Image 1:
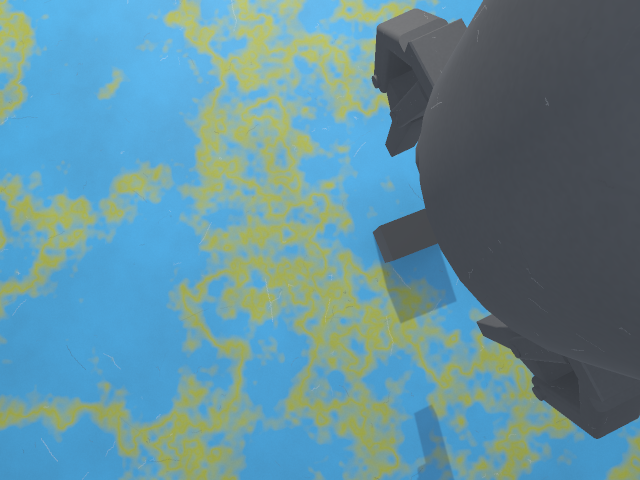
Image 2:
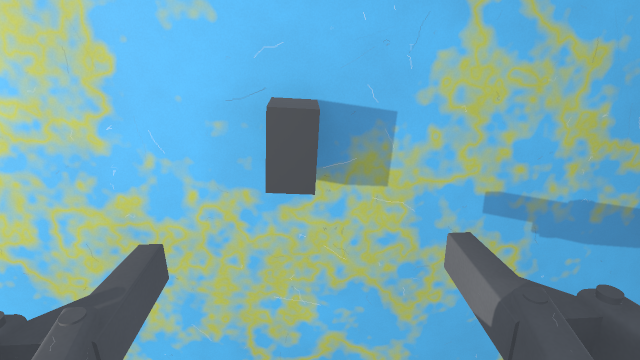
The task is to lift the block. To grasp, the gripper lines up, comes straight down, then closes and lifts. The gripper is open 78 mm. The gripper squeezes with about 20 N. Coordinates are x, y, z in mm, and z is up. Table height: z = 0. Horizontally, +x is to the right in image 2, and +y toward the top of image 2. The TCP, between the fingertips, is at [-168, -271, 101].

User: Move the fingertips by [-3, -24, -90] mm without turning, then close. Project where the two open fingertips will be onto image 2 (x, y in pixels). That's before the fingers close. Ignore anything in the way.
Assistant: [224, 207] and [372, 202]

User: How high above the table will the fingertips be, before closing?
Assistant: 11 mm

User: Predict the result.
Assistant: The fingers miss it, and close on air.

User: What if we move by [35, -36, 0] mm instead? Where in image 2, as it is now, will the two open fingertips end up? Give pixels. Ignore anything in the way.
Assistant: [297, 358] and [540, 346]

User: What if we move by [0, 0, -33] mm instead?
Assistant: [197, 211] and [412, 203]
